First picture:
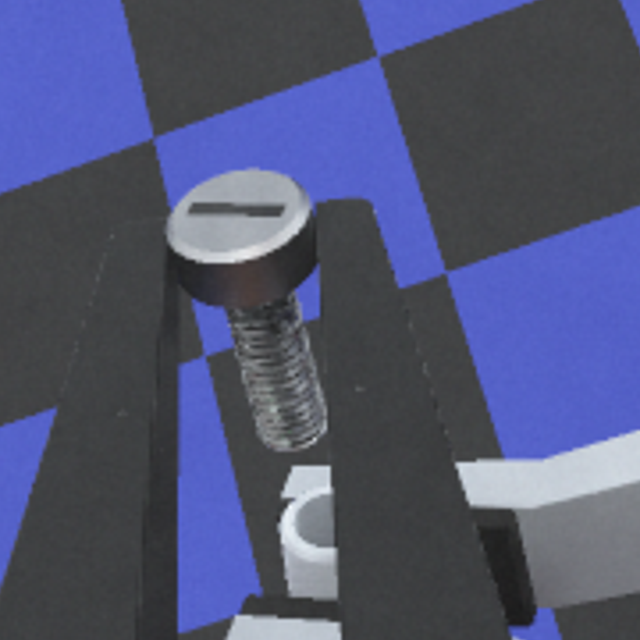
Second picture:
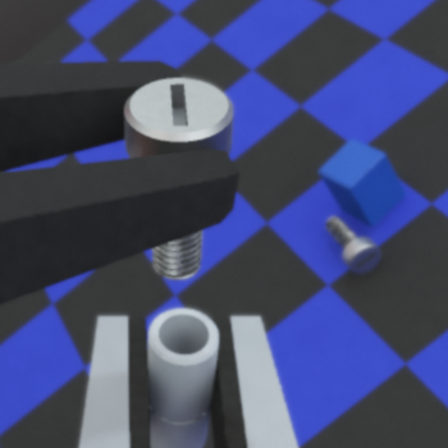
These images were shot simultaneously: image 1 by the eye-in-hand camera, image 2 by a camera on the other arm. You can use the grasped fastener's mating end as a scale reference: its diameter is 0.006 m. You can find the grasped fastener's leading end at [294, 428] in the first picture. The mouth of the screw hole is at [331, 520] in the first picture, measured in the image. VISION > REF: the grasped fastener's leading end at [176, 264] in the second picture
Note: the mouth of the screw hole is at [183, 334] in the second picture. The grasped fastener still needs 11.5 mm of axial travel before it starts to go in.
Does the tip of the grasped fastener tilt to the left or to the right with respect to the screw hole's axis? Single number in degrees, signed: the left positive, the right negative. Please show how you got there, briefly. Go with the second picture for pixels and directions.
Tip at [176, 264]
20 mm back along its center line: [178, 127]
If it were straight, that would be at [185, 136]
The difference has a component of 7.6 px to the left
At about 9.55 px/mm, that's 7.6 / 9.55 = 0.8 mm
Its tail end leans asin(0.8 / 20) = 2° that way, so its tip points to the right
=> -2
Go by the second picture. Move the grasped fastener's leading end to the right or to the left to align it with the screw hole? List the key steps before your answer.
Tip at [176, 264], screw hole at [183, 334]
Gap along the axis ≈ 11.5 mm
Pushed straight in, it lands at [172, 323]
Its miss has a component of 11.9 px to the left
Scale that way ≈ 7.83 px/mm
Offset = 11.9 / 7.83 = 1.5 mm
=> Right
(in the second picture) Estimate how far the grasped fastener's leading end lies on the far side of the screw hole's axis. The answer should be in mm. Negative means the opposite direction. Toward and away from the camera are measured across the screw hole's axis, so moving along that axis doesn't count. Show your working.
The second picture: tip at [176, 264], screw hole at [183, 334]
The first picture: tip at [294, 428], screw hole at [331, 520]
Let g be the gap along the axis, d the offset away from the second picture's camera, and s the offset to the right in the second picture
s ≈ -1.5 mm
In the second picture it looks 8.2 mm out along the axis: 0.61 g + 0.79 d + 0.01 s = 8.2
In the first picture it looks -2.0 mm across the axis (right is positive): -0.9 d + 0.44 s = -2.0
Solving: g = 11.5 mm, d = 1.5 mm
=> 1.5
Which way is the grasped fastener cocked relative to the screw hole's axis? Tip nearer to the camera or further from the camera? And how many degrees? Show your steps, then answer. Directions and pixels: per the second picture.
If it were straight, the grasped fastener would be seen about 42° from end-on
It's seen about 46° from end-on
Its tail end leans 46 - 42 = 4° further from the camera, so its tip points nearer to the camera
=> Nearer, 4 degrees
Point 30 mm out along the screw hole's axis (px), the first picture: [293, 241]
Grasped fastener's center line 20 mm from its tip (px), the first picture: [243, 238]
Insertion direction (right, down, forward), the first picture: [0.12, 0.86, 0.50]
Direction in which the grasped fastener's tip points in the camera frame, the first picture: [0.21, 0.84, 0.50]
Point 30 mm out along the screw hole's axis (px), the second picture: [198, 158]
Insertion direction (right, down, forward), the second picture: [0.00, 0.70, 0.71]
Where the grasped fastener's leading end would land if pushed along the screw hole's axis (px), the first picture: [308, 529]
